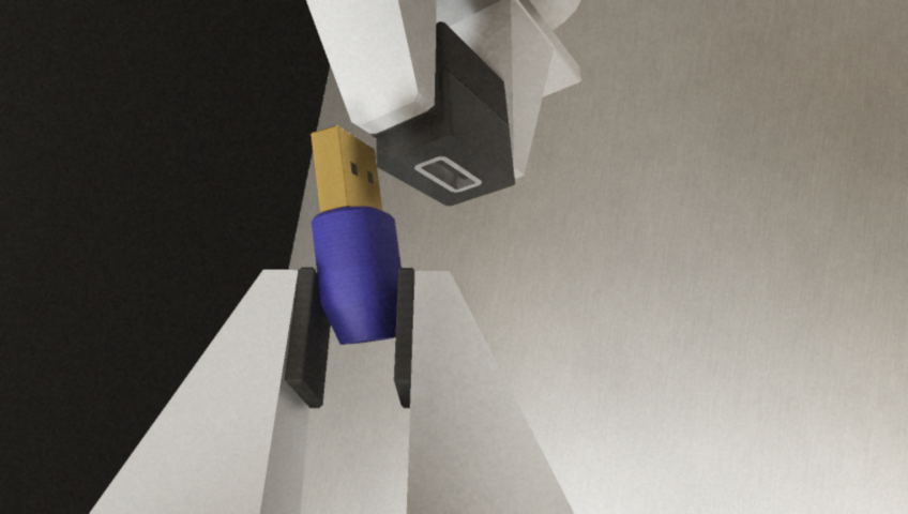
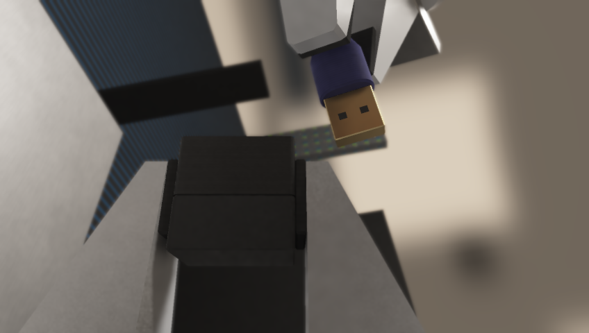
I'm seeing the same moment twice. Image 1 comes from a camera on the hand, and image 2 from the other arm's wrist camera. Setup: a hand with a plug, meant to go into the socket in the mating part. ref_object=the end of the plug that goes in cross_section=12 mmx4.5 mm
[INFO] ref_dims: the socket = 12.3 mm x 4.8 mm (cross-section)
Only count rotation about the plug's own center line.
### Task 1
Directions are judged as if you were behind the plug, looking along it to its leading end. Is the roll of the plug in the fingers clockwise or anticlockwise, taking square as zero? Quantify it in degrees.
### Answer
19.0° anticlockwise
